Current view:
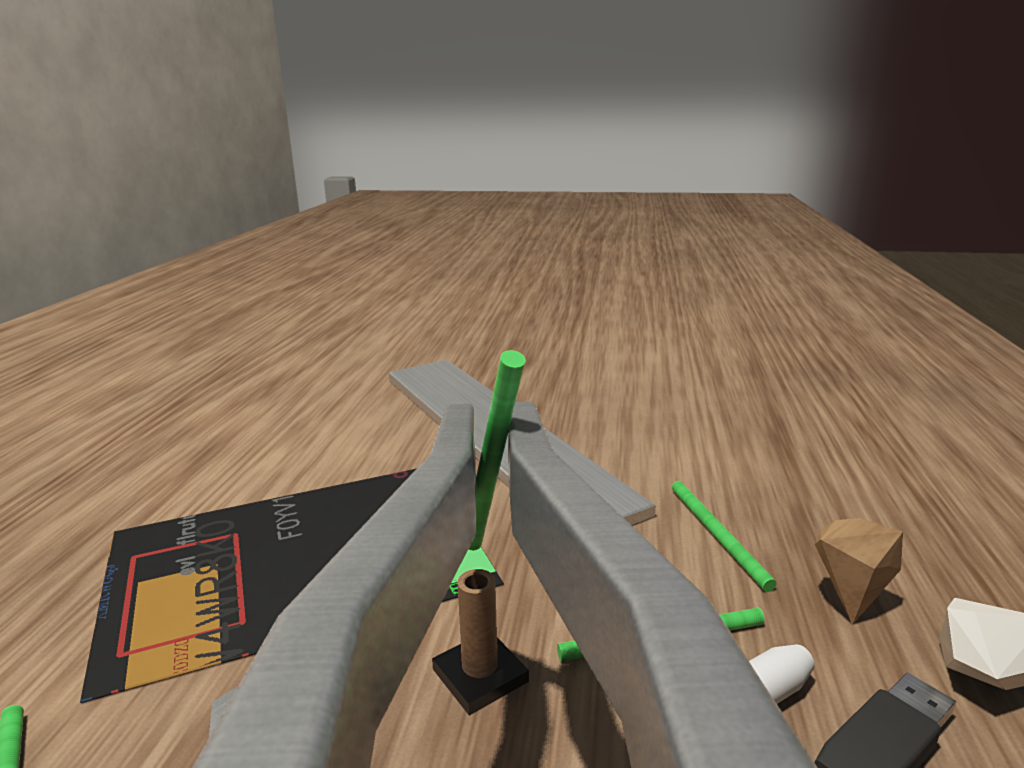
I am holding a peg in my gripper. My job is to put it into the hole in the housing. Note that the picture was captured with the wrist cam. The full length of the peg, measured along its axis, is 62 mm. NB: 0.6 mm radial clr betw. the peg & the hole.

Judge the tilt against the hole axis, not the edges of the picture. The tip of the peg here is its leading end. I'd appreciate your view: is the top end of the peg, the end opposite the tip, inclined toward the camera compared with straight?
Yes

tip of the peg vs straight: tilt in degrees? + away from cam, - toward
+20.8°

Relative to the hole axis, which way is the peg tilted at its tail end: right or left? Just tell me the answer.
Right

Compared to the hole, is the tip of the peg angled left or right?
Left.

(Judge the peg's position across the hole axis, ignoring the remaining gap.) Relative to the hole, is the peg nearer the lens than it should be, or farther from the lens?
Farther

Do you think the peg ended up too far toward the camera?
No
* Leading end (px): (472, 542)
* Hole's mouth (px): (476, 580)
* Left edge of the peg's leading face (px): (463, 542)
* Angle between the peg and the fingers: 69.7 degrees
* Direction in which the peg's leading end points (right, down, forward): [-0.16, 0.72, 0.67]
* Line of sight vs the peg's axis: 34.5 degrees
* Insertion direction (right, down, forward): [0.01, 0.92, 0.39]

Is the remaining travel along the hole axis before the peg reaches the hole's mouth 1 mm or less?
No
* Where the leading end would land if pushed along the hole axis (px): (474, 576)
